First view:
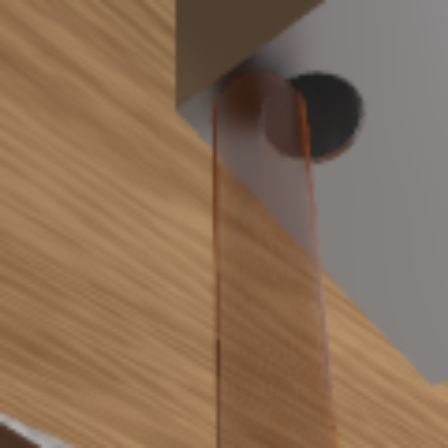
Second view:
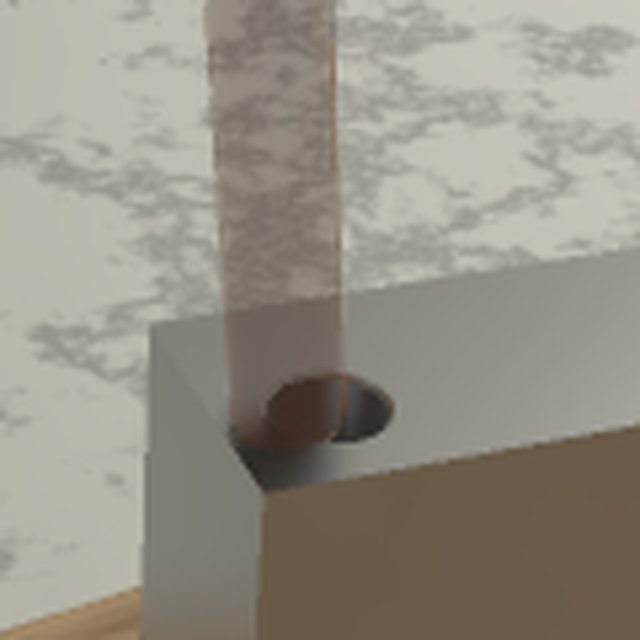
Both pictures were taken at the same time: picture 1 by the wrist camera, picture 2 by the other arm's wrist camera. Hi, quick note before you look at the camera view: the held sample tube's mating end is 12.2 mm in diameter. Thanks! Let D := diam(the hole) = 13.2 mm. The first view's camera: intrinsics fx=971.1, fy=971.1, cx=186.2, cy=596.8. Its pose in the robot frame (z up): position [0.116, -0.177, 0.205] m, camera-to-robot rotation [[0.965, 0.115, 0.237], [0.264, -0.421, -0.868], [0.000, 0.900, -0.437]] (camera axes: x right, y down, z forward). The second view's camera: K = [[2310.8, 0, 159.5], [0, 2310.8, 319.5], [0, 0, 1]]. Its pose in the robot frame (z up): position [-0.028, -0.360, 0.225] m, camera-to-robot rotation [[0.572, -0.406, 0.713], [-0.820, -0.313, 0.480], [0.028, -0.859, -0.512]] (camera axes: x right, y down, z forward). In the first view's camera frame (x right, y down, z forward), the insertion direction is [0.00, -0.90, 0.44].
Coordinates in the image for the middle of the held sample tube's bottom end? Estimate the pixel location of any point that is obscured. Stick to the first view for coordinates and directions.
[258, 113]
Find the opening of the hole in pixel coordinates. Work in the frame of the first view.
[310, 120]
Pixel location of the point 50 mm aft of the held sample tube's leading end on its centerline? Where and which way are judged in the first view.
[274, 398]
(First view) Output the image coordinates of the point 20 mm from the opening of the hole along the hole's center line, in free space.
[319, 230]
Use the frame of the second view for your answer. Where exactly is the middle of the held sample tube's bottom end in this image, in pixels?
[288, 423]
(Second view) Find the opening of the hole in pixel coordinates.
[328, 406]
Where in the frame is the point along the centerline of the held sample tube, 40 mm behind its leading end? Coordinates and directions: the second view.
[271, 70]
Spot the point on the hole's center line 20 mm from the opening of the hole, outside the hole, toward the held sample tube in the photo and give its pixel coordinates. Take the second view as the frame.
[341, 243]
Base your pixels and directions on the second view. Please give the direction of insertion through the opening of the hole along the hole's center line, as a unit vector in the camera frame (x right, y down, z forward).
[-0.03, 0.86, 0.51]
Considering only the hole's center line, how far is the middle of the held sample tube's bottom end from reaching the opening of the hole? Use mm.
2 mm
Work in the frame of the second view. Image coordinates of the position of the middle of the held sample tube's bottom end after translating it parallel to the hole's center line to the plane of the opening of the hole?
[287, 436]
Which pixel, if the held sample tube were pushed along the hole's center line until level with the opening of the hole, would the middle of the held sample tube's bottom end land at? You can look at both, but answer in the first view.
[257, 104]
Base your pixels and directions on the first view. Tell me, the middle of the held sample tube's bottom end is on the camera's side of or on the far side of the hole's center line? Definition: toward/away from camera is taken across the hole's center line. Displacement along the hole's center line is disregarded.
camera's side
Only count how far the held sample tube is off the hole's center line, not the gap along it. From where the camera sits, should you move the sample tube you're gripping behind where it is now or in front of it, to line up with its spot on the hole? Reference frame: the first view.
Behind
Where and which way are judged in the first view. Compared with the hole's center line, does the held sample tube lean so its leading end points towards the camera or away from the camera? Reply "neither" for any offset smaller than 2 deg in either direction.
away
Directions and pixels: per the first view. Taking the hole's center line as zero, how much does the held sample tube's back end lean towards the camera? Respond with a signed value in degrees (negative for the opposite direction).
6
